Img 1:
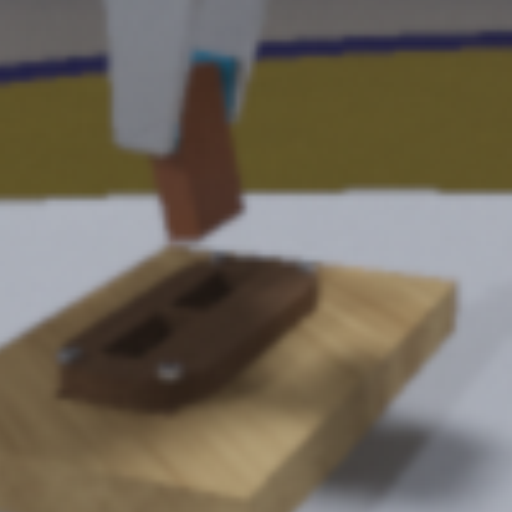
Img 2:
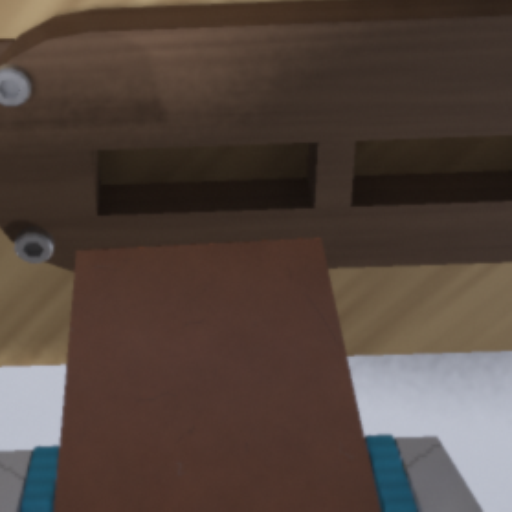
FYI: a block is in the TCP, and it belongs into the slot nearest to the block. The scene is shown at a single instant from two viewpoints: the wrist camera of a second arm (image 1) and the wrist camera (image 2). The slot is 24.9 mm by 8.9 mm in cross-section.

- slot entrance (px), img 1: [212, 289]
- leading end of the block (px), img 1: [208, 228]
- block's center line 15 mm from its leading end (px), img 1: [194, 159]
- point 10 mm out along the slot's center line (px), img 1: [211, 245]
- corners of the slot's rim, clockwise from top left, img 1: [167, 305], [218, 270], [255, 275], [206, 310]
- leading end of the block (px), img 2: [199, 267]
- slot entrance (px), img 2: [204, 179]
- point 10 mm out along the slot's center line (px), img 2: [209, 236]
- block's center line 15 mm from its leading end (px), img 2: [208, 408]
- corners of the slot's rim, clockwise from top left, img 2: [90, 150], [318, 142], [314, 208], [97, 215]
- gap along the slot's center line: 13.3 mm
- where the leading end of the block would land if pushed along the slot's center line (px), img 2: [195, 188]
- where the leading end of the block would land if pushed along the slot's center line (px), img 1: [210, 287]

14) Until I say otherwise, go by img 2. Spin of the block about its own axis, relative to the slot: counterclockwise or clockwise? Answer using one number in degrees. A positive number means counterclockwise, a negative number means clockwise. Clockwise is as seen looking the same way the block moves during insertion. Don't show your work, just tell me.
1

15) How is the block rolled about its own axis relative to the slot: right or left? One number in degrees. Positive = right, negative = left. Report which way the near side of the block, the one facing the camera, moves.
-1

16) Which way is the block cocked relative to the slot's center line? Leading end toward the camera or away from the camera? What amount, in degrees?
10° toward

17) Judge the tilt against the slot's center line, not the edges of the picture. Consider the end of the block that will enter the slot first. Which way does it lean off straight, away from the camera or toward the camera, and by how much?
Toward the camera, 10°

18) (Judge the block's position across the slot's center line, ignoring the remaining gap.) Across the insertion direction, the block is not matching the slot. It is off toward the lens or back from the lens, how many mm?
Back from the lens, 1.1 mm.

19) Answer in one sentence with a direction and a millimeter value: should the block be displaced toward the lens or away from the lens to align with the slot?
It should be displaced 1.1 mm toward the lens.

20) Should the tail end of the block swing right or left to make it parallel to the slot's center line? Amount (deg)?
0°

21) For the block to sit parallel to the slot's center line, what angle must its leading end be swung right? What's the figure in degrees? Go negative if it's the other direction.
0

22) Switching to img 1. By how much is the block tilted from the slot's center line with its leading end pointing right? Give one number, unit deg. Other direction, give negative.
9

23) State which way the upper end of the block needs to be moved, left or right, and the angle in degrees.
Right, 9 degrees

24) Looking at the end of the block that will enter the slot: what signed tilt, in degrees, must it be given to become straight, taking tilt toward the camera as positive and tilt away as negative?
-4°

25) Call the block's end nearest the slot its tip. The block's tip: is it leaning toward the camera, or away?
toward
